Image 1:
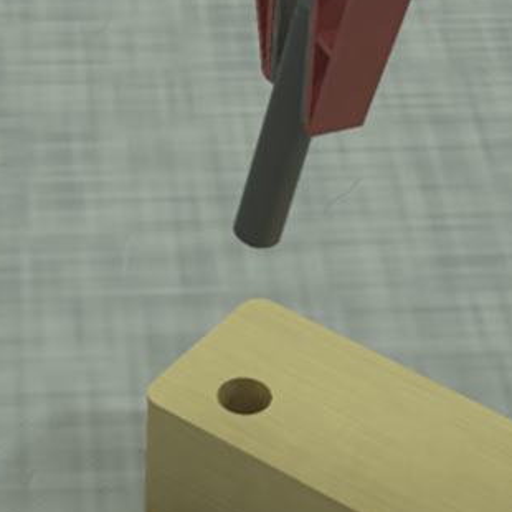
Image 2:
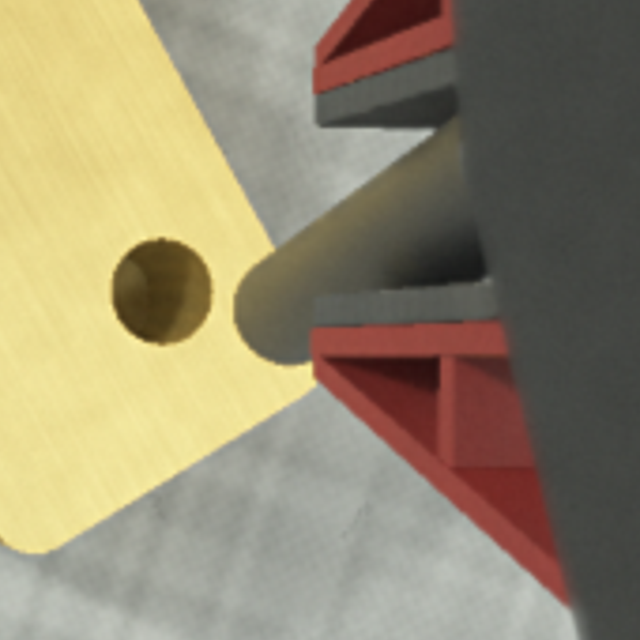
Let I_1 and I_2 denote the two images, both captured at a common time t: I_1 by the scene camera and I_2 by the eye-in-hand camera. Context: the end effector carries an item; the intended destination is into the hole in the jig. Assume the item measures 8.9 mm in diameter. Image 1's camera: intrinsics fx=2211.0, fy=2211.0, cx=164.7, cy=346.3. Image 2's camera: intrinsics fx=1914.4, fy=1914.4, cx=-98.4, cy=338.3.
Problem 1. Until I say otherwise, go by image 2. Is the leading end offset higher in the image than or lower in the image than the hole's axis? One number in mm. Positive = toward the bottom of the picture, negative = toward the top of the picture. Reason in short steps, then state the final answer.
Leading end at (284, 312), hole at (162, 291)
Gap along the axis ≈ 35.7 mm
Pushed straight in, it lands at (144, 324)
Its miss has a component of 30.6 px toward the bottom of the picture
Scale that way ≈ 10.31 px/mm
Offset = 30.6 / 10.31 = 3.0 mm
Answer: 3.0
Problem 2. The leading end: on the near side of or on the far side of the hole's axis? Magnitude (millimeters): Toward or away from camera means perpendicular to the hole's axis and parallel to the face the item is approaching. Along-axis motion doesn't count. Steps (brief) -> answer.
Image 2: leading end at (284, 312), hole at (162, 291)
Image 1: leading end at (255, 236), hole at (244, 396)
Let g be the gap along the axis, d the offset away from image 2's camera, and s the offset downward in image 2
s ≈ 3.0 mm
In image 2 it looks 9.2 mm out along the axis: 0.32 g + 0.95 d - 0.02 s = 9.2
In image 1 it looks 28.7 mm out along the axis: 0.73 g - 0.37 d + 0.57 s = 28.7
Solving: g = 35.8 mm, d = -2.3 mm
Answer: 2.3 mm to the near side
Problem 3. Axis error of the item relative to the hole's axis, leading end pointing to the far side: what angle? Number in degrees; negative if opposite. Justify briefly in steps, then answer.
Leading end at (284, 312)
30 mm back along its center line: (405, 240)
If it were straight, that would be at (466, 296)
The difference has a component of 50.4 px to the near side
At about 14.73 px/mm, that's 50.4 / 14.73 = 3.4 mm
Its tail end leans asin(3.4 / 30) = 7° that way, so its leading end points to the far side
Answer: 7
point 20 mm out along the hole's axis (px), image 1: (249, 315)
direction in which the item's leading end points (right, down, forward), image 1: [-0.19, 0.69, 0.70]
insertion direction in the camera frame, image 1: [-0.02, 0.75, 0.66]
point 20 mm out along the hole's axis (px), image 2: (235, 281)
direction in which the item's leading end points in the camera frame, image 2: [-0.06, 0.14, 0.99]
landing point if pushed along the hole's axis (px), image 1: (246, 383)
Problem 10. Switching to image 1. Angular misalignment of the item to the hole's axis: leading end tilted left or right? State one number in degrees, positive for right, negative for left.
-10
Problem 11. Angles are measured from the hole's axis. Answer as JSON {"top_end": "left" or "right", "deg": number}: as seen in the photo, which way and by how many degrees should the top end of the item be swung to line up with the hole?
{"top_end": "left", "deg": 10}
